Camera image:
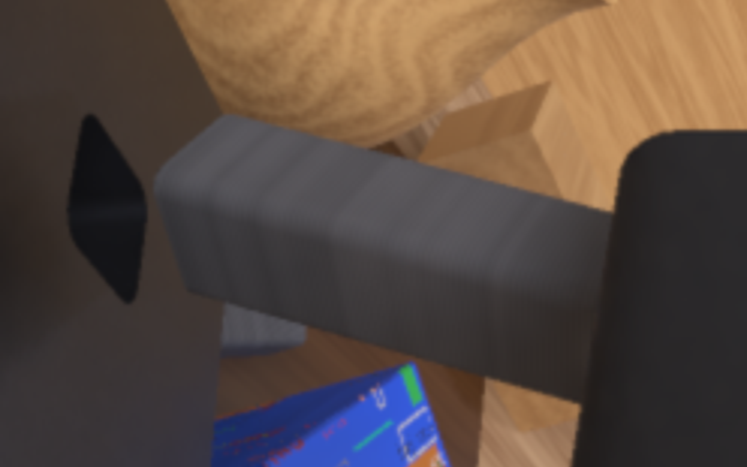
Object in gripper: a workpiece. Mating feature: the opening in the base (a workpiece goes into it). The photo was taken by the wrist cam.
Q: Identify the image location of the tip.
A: (209, 203)
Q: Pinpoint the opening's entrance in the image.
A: (110, 211)
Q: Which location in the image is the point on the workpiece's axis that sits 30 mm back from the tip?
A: (503, 283)
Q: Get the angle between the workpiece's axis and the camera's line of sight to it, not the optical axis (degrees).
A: 55.4 deg
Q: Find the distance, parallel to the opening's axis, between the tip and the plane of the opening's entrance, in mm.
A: 8.6 mm
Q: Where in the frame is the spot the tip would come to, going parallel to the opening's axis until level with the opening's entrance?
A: (110, 210)
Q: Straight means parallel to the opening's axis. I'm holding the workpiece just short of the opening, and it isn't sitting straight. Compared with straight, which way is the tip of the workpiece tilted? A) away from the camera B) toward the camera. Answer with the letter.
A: A
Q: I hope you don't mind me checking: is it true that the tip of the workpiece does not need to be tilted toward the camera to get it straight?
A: No
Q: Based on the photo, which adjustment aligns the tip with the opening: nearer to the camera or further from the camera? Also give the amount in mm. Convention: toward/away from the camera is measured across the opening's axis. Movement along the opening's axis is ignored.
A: Further, 0.1 mm
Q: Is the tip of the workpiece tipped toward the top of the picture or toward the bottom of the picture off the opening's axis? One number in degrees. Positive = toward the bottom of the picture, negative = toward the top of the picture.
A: -17.9
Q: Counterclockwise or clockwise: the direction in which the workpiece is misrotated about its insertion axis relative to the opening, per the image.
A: clockwise
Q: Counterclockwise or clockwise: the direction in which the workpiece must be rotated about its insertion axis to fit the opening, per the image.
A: counterclockwise
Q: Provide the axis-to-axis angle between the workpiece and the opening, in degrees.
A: 27.5 deg
